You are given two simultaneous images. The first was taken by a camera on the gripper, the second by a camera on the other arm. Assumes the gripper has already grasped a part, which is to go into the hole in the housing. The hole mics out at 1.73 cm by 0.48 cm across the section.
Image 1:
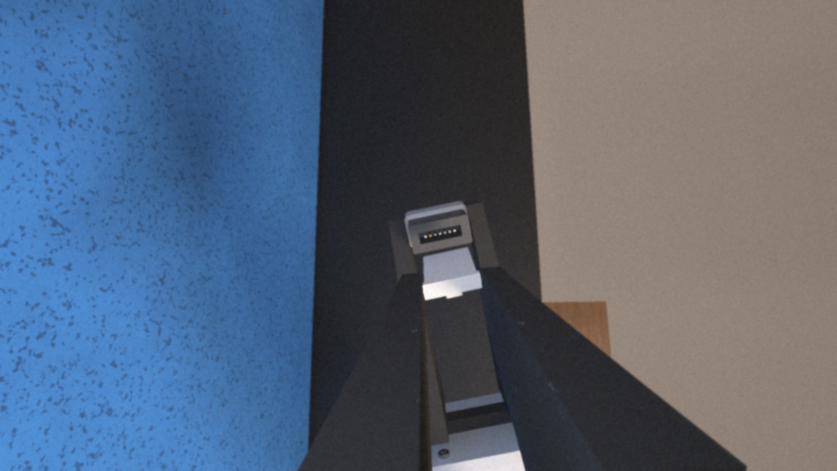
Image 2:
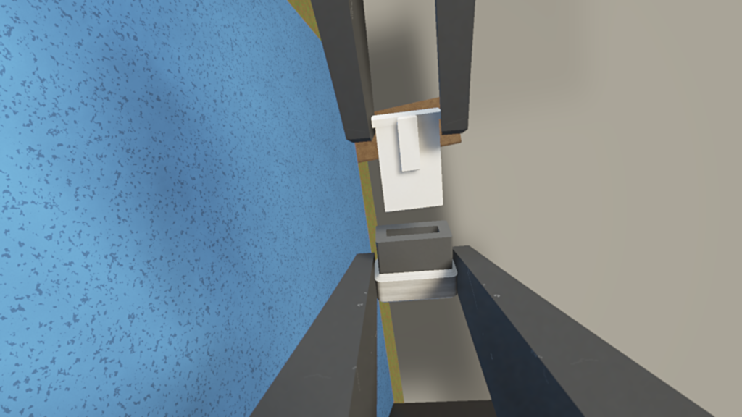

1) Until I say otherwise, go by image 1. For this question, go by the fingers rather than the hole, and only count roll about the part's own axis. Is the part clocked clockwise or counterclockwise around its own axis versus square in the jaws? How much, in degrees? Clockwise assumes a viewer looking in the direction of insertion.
Counterclockwise, 9 degrees

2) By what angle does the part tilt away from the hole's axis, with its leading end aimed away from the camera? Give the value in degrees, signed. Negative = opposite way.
-1

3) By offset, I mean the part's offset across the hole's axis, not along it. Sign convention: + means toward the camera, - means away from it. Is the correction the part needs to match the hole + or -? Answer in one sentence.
The correction is +.
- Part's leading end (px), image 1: (446, 257)
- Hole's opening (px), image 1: (440, 234)
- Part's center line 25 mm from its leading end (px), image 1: (451, 283)
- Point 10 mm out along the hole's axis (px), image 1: (442, 241)
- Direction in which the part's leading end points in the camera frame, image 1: [0.00, -0.28, 0.96]
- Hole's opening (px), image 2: (412, 231)
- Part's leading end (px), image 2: (413, 205)
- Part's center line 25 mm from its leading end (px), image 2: (406, 123)
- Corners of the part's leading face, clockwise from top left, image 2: (385, 206), (440, 199), (442, 205), (385, 212)
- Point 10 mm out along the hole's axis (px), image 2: (410, 203)
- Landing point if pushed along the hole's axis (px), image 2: (415, 239)
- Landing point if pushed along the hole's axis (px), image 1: (444, 248)
